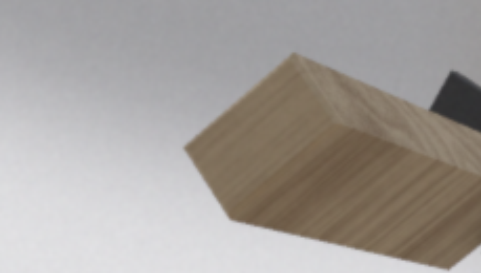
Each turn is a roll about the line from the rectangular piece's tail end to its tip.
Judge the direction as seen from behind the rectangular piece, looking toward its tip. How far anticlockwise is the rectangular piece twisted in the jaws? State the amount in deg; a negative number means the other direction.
19
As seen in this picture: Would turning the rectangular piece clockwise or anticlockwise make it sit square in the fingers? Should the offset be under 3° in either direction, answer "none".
anticlockwise
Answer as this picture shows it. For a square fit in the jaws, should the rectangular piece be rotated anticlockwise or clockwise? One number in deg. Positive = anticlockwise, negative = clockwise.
19
